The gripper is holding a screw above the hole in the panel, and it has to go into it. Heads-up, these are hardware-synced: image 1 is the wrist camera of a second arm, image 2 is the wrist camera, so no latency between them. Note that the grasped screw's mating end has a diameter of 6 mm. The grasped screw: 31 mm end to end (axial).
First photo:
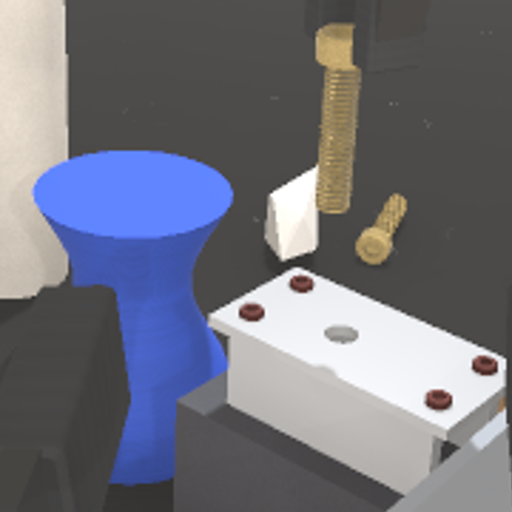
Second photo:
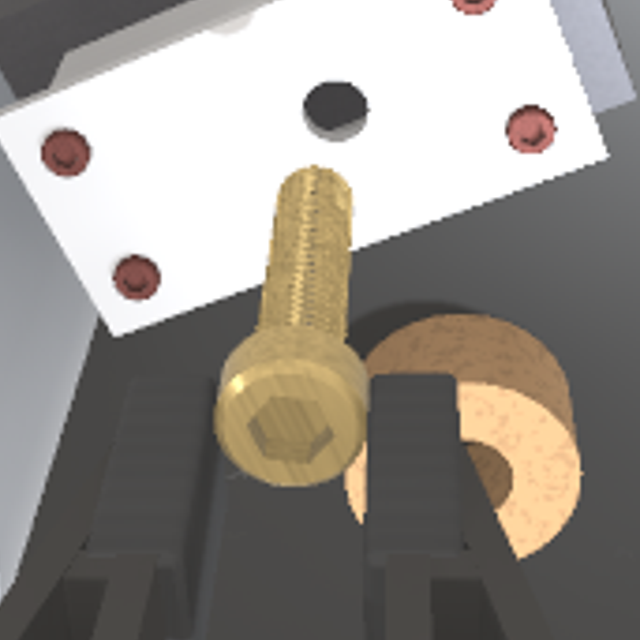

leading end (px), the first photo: (332, 206)
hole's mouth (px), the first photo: (341, 334)
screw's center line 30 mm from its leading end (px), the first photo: (345, 36)
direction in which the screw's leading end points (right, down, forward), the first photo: [-0.07, 0.88, 0.47]
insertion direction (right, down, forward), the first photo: [-0.07, 0.88, 0.47]
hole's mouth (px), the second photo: (335, 111)
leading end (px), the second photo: (315, 198)
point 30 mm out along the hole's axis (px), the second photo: (320, 271)
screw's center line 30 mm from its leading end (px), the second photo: (291, 423)
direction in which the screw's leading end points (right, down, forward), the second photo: [0.06, -0.53, 0.85]
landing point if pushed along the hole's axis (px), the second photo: (329, 65)
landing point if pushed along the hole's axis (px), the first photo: (321, 340)
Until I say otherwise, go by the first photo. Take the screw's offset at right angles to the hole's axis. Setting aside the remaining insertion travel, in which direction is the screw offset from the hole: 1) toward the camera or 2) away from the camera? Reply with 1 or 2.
1
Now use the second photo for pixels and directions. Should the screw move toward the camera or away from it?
away
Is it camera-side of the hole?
Yes.
